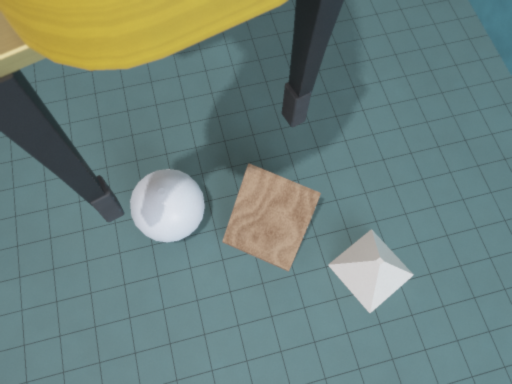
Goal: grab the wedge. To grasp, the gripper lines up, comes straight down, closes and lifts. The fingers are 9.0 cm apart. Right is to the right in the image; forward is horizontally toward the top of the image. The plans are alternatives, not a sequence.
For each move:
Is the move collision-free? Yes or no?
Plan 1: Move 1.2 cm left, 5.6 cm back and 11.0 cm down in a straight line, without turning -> No
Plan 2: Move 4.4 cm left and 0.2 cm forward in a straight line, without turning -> Yes
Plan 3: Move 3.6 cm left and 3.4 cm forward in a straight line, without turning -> Yes
